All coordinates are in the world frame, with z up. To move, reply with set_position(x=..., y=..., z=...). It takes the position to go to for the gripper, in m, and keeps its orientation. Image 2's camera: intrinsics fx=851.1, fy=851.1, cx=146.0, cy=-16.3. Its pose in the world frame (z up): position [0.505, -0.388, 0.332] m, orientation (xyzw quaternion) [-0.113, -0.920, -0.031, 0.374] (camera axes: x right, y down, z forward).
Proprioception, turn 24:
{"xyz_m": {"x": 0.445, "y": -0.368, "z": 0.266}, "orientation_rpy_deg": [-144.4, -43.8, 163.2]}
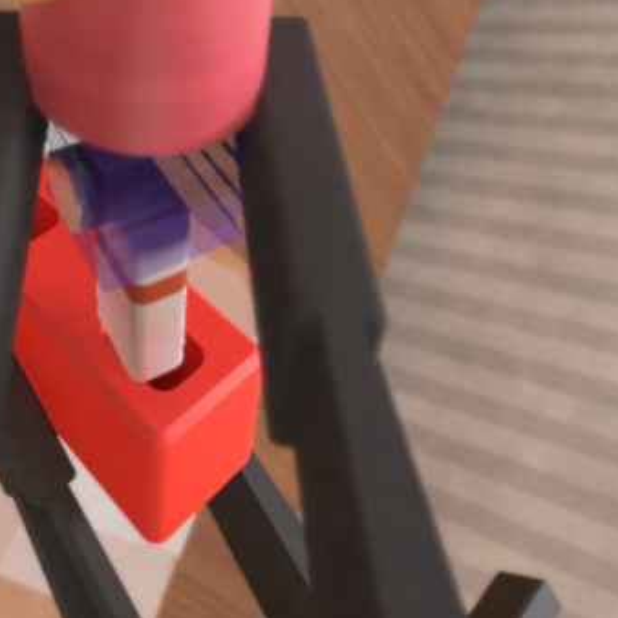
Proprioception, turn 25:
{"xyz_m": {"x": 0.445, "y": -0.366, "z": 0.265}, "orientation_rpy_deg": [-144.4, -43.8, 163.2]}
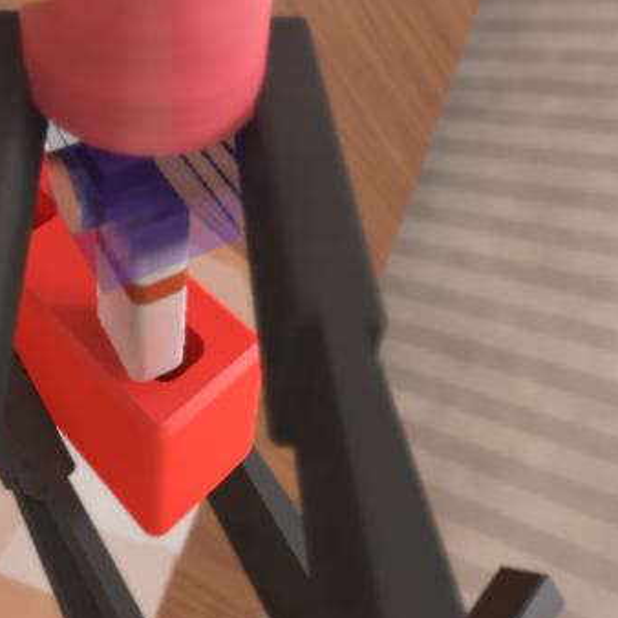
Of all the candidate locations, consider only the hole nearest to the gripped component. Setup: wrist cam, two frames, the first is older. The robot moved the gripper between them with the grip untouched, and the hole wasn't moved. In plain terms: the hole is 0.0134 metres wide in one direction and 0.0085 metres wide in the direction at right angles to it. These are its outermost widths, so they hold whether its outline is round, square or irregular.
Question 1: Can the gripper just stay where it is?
set_position(x=0.445, y=-0.366, z=0.265)

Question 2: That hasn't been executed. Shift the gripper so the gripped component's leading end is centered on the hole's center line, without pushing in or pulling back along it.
set_position(x=0.443, y=-0.366, z=0.265)
